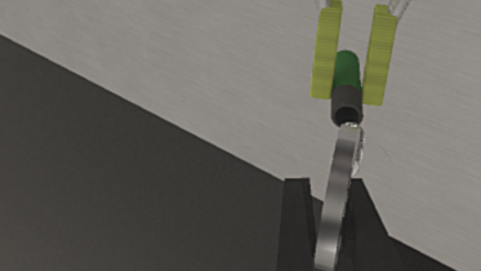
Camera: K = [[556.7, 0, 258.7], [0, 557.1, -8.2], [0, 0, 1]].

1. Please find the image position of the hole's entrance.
(346, 116)

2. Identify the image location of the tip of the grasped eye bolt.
(352, 133)

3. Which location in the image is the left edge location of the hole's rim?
(334, 116)

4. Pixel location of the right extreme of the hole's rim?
(359, 116)

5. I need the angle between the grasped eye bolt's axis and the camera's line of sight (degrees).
37°

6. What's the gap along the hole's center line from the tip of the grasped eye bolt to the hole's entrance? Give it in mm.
20.7 mm

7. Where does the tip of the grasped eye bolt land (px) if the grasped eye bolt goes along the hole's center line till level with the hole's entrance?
(350, 93)

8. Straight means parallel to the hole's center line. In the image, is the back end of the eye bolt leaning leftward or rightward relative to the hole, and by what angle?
Leftward, 9°

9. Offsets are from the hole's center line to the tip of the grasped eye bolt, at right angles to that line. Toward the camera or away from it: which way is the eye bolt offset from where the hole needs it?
Toward

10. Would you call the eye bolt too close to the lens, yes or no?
Yes

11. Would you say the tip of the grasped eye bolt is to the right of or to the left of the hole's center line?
right

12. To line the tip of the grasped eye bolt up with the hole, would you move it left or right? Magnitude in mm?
left, 1.4 mm

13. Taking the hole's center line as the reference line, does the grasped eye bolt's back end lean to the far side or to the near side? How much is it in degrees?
near side, 1°
